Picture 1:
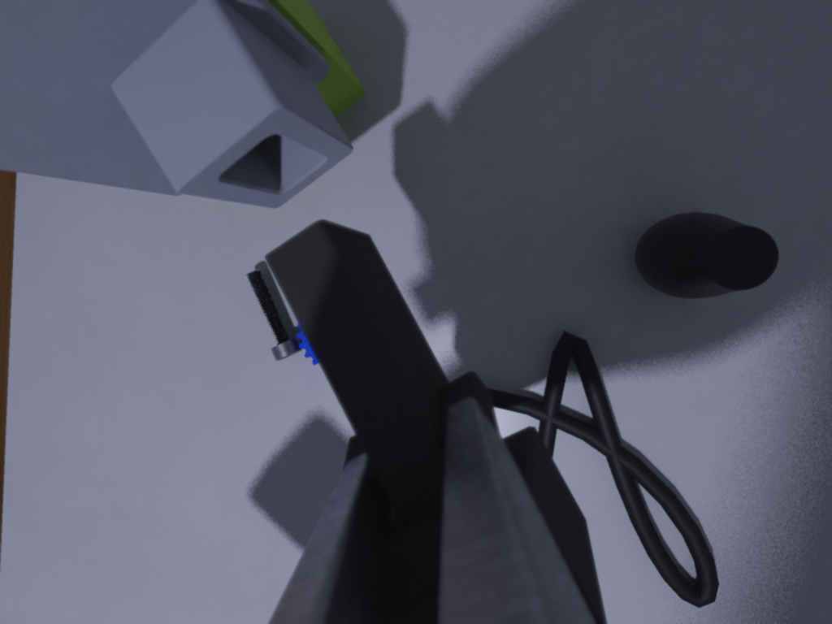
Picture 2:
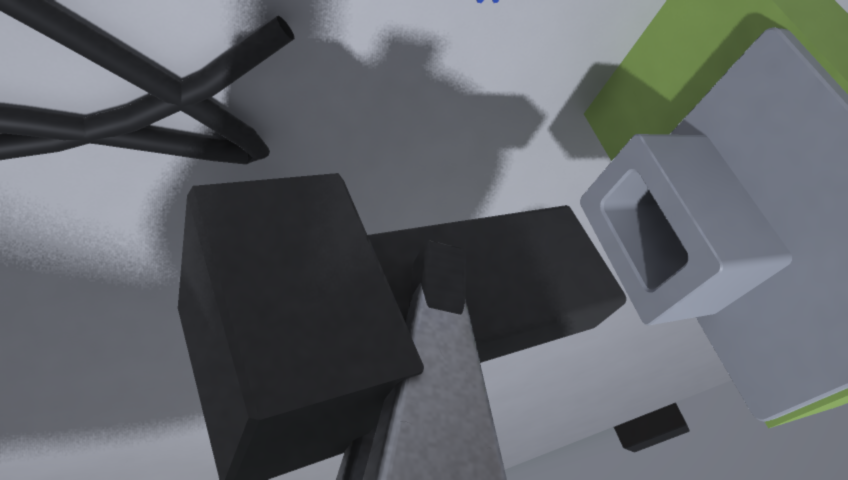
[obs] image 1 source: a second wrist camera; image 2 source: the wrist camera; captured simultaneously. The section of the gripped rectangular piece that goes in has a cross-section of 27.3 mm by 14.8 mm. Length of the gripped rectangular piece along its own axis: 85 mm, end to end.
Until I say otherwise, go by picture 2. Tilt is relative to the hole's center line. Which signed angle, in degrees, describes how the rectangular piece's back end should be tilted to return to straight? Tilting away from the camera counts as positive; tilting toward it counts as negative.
+5°

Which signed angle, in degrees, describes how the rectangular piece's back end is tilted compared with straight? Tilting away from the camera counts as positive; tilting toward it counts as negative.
-5°

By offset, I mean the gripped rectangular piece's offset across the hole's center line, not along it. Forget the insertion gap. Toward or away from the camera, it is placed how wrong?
Too much toward the camera

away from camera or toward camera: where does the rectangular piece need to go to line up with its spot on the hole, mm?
away from camera, 2.0 mm

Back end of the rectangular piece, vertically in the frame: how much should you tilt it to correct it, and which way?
5°, up

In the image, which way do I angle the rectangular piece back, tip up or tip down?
Tip down

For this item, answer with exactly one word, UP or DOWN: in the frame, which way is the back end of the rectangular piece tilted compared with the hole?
DOWN

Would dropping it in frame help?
No

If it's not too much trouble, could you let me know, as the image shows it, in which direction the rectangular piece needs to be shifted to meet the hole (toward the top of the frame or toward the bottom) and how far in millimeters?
Toward the top of the frame, 7.5 mm
